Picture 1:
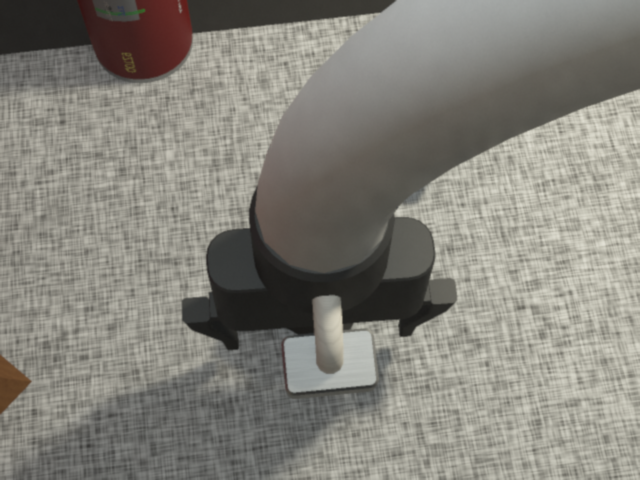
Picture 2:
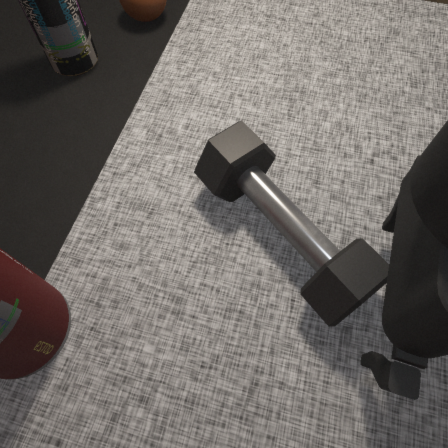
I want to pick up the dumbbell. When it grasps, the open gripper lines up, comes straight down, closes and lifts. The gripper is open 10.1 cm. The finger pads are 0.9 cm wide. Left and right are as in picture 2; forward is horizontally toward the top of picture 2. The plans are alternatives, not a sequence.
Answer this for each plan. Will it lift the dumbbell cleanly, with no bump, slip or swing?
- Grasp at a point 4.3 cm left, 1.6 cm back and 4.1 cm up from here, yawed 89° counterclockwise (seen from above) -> No
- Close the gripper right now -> No
